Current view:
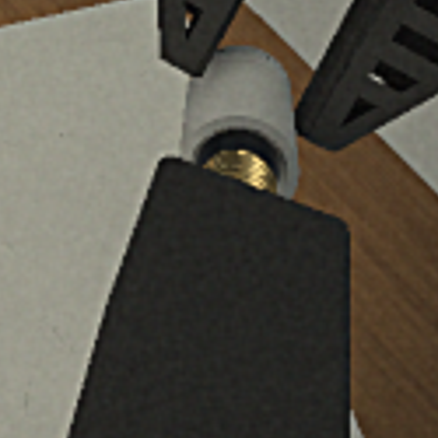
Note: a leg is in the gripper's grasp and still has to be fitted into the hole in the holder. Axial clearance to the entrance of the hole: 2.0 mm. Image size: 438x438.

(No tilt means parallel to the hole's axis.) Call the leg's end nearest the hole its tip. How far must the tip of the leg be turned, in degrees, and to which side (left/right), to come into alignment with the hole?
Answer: 3.6 degrees, left
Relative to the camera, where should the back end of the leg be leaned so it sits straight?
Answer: Away from the camera
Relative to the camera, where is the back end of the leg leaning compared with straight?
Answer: Toward the camera
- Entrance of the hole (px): [238, 170]
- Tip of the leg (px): [237, 184]
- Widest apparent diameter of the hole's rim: 86 px
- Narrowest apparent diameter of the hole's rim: 77 px
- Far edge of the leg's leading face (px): [237, 218]
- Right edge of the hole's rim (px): [281, 172]
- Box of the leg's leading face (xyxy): [199, 149, 275, 218]
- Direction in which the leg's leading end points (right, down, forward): [0.19, -0.24, 0.95]
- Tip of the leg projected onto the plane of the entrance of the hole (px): [237, 176]
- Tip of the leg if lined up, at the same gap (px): [238, 178]
